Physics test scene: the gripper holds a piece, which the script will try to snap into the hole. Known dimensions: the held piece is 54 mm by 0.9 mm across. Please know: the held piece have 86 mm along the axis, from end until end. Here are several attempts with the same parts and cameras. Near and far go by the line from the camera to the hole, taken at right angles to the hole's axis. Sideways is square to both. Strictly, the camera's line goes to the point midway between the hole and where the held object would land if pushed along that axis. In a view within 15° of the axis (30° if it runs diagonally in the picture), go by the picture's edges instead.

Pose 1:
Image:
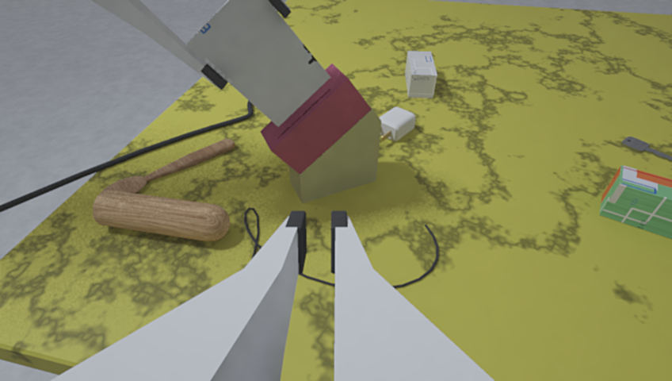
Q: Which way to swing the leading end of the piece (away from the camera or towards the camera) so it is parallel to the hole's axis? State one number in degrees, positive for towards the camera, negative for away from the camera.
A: -1
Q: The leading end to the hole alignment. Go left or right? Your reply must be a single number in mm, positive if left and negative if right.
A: 6.8

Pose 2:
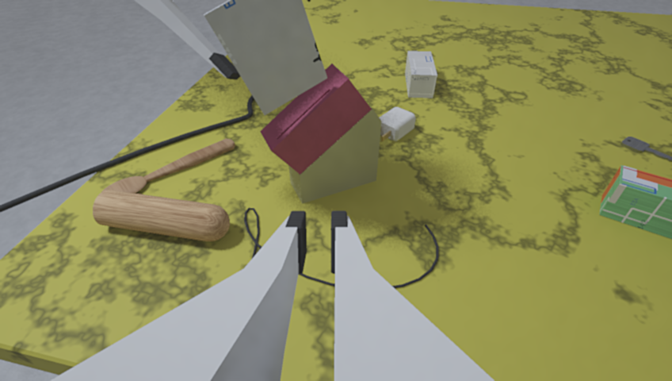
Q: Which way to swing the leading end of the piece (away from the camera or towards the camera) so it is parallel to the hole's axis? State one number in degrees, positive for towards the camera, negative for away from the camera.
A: 15
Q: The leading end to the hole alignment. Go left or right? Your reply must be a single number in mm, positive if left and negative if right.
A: 5.5

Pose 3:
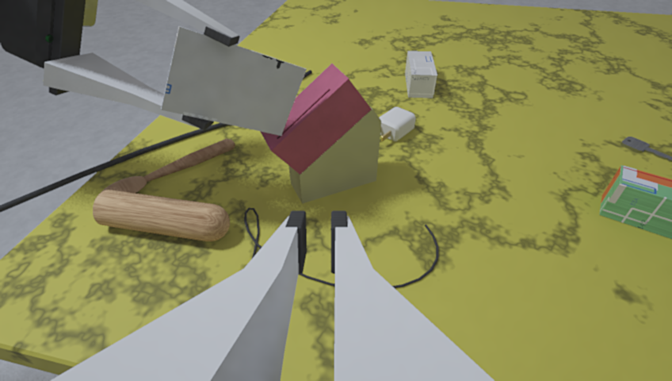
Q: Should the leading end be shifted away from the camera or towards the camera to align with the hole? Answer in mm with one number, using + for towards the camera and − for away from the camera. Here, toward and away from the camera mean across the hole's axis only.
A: 0.0
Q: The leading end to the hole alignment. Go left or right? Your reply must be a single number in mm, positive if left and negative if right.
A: 0.4

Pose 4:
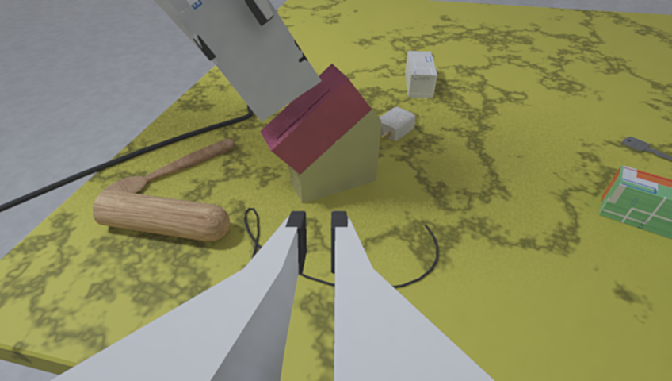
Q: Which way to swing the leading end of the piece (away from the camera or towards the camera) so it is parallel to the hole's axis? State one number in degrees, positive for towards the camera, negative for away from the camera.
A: -14
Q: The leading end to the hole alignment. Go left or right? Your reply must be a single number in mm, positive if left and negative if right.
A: 0.2

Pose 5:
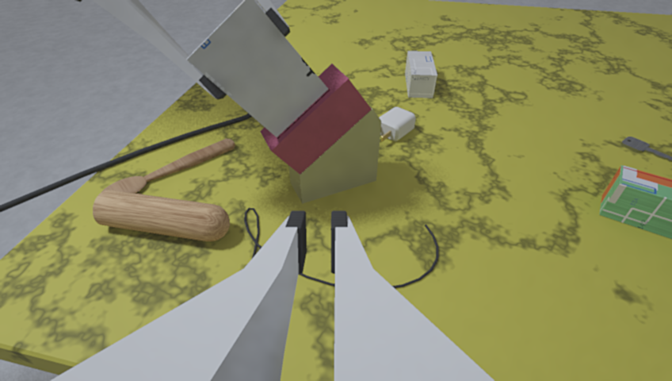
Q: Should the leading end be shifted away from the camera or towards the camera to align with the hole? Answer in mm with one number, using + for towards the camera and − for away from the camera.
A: 0.0
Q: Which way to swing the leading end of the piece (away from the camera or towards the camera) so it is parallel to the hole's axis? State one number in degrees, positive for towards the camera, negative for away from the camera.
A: 0
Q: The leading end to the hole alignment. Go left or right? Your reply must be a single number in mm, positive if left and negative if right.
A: 0.0

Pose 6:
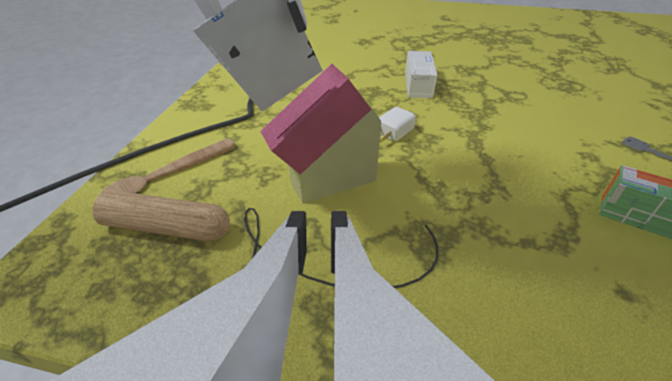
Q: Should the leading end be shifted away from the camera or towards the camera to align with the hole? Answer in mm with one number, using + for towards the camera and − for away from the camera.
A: 3.2
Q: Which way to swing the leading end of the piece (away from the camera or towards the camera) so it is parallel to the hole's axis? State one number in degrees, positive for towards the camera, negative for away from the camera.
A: 20
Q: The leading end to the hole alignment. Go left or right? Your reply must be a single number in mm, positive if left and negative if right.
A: 6.2

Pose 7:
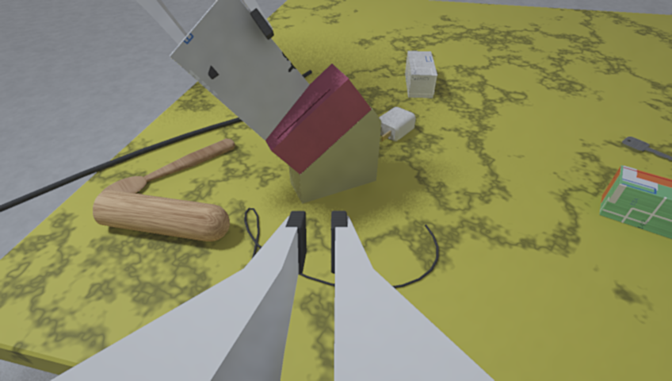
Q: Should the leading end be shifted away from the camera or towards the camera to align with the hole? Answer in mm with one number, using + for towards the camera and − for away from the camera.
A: 0.8
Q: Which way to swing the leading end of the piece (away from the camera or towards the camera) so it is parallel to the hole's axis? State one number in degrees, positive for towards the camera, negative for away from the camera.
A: 0
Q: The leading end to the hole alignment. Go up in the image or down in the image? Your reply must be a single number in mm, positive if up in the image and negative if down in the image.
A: 7.4

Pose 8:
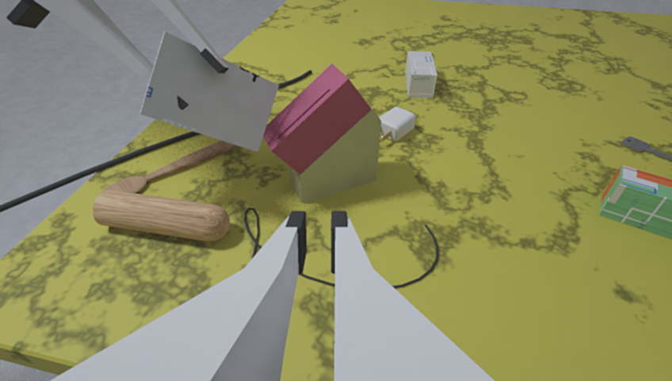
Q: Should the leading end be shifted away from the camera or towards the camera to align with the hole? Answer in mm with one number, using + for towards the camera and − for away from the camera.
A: 14.3
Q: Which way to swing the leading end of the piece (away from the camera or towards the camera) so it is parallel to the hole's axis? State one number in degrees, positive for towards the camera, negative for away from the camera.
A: -2
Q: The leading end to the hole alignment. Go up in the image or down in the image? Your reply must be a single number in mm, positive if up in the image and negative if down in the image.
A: 20.8
